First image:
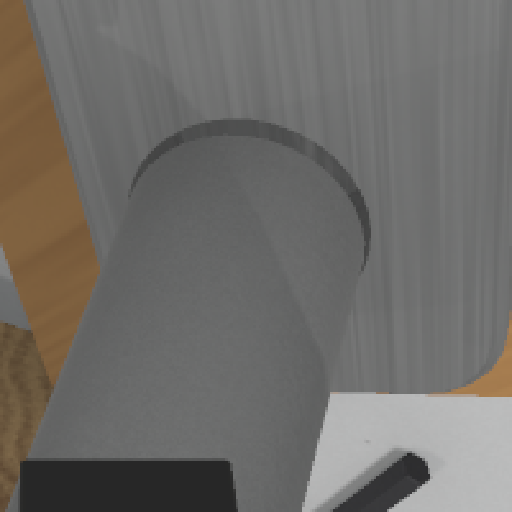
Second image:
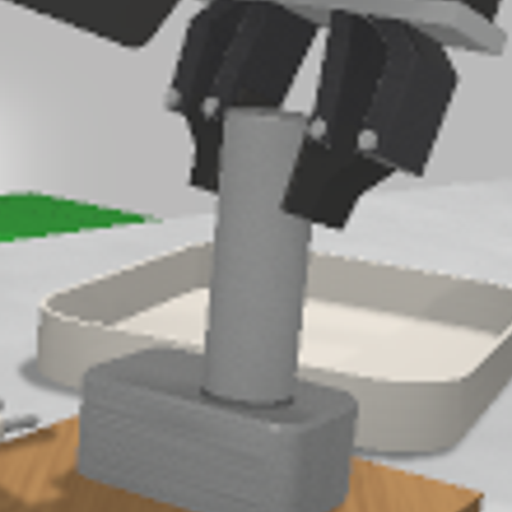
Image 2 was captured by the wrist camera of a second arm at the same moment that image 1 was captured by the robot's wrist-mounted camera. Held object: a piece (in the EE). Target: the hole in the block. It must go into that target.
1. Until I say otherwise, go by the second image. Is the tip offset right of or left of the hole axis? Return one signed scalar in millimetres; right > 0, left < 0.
0
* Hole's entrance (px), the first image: x=246, y=230
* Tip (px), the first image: x=242, y=243
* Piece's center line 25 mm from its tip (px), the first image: x=182, y=432
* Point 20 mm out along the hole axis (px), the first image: x=200, y=376
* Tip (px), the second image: x=248, y=387
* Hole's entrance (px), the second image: x=247, y=394
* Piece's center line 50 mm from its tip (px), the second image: x=267, y=192
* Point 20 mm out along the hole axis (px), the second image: x=254, y=318
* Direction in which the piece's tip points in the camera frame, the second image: [-0.09, 0.94, 0.34]
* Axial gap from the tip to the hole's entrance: 2 mm
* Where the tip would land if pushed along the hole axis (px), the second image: x=247, y=394
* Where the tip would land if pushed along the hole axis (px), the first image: x=246, y=230
